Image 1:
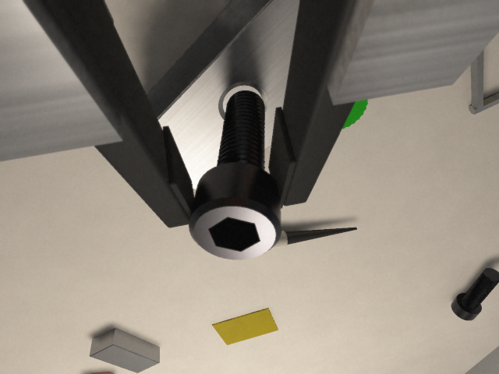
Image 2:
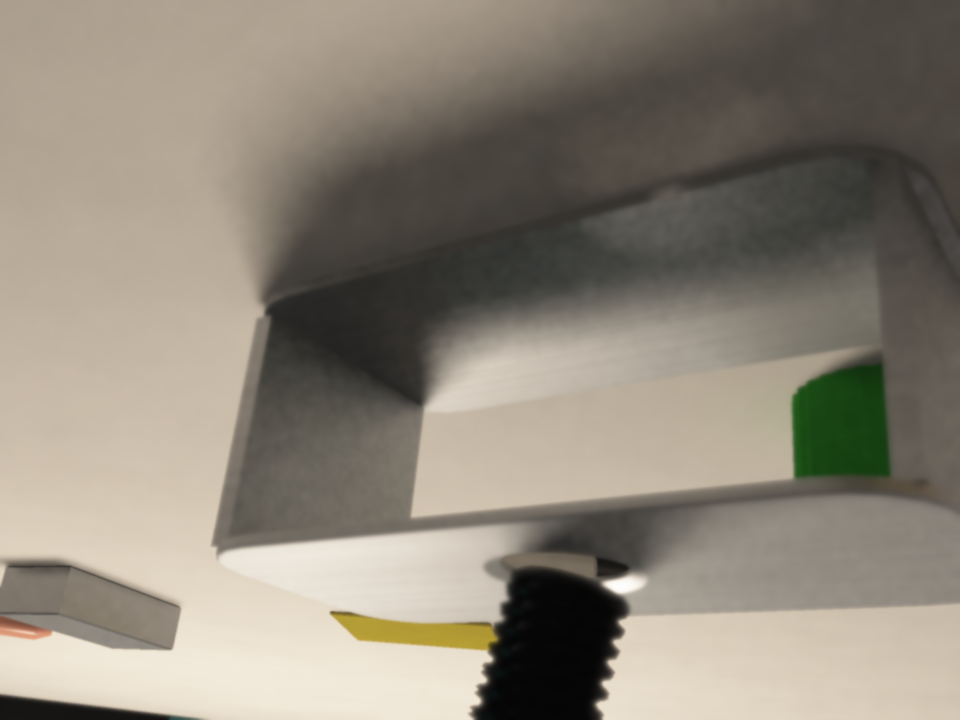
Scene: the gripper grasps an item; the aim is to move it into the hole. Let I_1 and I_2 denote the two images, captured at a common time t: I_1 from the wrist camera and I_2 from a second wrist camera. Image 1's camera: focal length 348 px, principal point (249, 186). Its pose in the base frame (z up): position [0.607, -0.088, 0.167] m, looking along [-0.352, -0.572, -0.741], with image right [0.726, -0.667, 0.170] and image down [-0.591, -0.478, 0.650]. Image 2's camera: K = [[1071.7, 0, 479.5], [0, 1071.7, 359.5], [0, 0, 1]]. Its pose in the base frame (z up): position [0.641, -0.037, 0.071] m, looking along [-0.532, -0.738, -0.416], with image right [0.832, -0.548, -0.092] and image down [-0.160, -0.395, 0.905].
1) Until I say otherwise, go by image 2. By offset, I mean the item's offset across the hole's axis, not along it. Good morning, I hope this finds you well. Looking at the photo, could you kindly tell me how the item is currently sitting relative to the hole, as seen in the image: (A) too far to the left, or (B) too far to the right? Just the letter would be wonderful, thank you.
B
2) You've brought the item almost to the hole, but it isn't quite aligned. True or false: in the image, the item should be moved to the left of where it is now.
True
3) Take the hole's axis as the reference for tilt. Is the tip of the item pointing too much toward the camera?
No
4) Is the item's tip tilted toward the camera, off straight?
No.
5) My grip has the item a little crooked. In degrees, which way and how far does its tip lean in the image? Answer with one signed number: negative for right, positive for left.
-12°
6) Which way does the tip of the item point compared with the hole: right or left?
Right
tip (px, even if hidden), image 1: (245, 107)
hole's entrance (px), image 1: (243, 105)
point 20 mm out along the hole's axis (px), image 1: (251, 131)
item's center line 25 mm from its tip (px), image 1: (242, 142)
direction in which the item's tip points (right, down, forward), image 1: [0.04, -0.67, 0.74]
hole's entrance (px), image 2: (564, 574)
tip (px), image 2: (570, 588)
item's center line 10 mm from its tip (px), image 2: (549, 666)
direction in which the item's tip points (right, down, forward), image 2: [0.29, -0.86, 0.42]
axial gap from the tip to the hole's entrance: 2 mm
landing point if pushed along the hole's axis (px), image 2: (571, 575)
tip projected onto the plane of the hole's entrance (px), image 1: (245, 105)
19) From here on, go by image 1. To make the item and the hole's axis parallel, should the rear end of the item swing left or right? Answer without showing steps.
right
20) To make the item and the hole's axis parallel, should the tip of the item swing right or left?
left
